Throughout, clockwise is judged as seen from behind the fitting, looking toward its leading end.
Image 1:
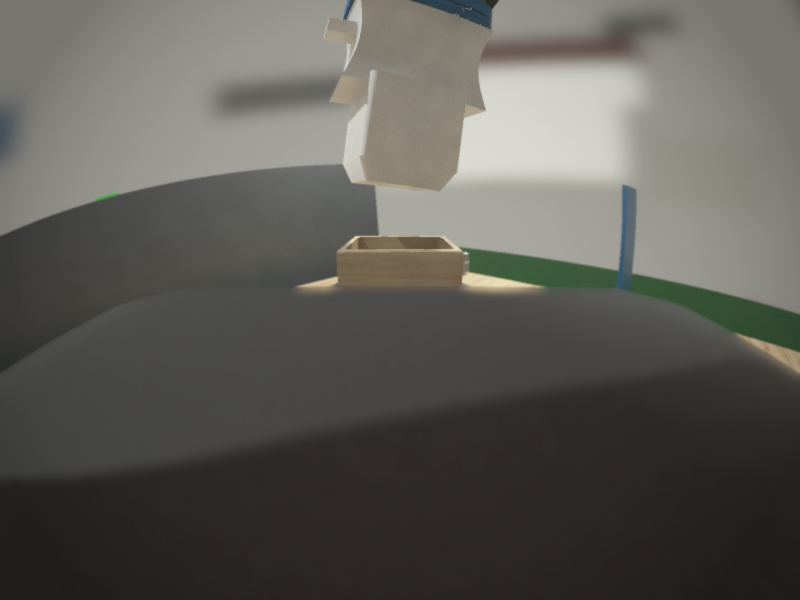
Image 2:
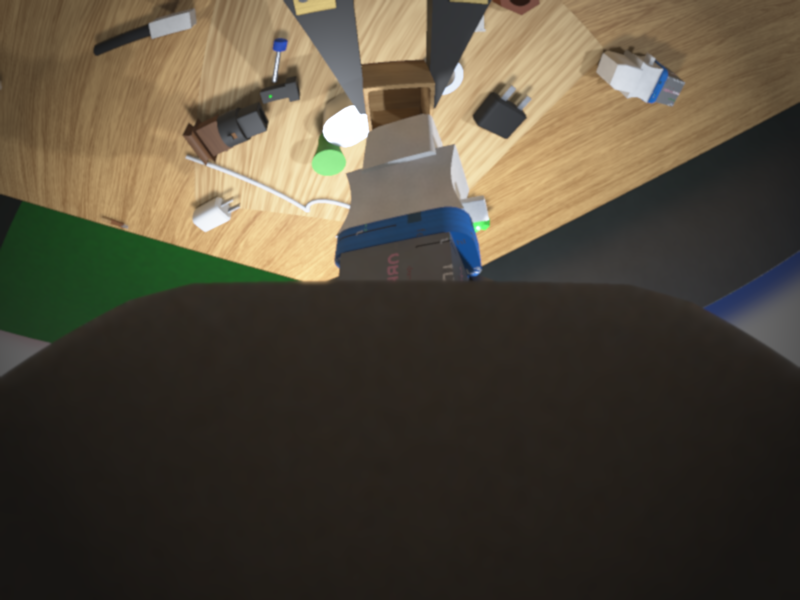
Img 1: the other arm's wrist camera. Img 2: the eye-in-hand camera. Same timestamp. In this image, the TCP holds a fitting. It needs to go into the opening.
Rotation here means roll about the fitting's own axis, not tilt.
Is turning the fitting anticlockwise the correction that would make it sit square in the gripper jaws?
No
